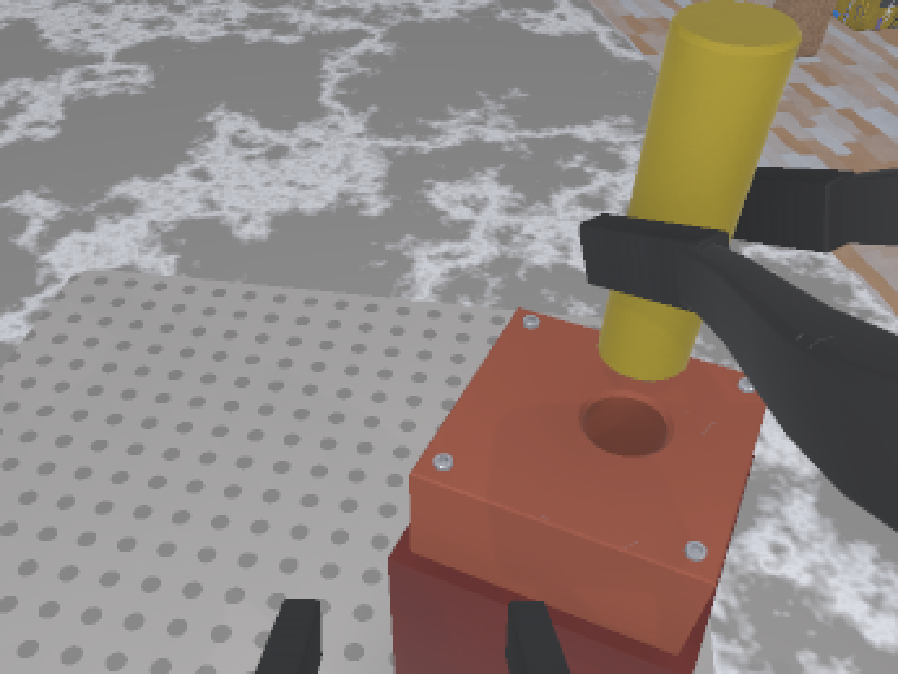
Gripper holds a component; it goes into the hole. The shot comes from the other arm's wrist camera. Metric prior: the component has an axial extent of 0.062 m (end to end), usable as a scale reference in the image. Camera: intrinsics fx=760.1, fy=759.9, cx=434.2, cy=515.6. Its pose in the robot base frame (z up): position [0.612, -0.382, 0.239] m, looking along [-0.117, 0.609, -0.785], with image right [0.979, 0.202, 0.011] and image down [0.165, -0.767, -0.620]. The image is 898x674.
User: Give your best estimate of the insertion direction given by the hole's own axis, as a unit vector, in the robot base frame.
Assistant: [0.00, 0.00, -1.00]
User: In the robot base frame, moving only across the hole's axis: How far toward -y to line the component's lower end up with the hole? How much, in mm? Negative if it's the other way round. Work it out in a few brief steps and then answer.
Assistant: Move to the right ≈ 0.8 mm, along [0.99, -0.14, 0.00]
Move away from the viewer ≈ -3.3 mm, along [0.14, 0.99, 0.00]
y: 0.8 × -0.14 + -3.3 × 0.99 = -3.4 mm
Answer: +3.4
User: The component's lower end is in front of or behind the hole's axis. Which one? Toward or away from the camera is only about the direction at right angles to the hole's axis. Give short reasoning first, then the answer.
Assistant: Tip at (642, 353), hole at (626, 422)
Gap along the axis ≈ 16.9 mm
Pushed straight in, it lands at (625, 411)
Its miss has a component of 10.1 px away from the viewer
Scale that way ≈ 3.04 px/mm
Offset = 10.1 / 3.04 = 3.3 mm
Answer: behind
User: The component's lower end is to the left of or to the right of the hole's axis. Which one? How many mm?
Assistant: 0.8 mm left
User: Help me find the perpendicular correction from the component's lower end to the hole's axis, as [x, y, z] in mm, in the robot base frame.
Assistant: [0.3, -3.4, 0.0]
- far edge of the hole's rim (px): (633, 394)
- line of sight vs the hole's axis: 47 degrees
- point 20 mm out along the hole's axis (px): (646, 351)
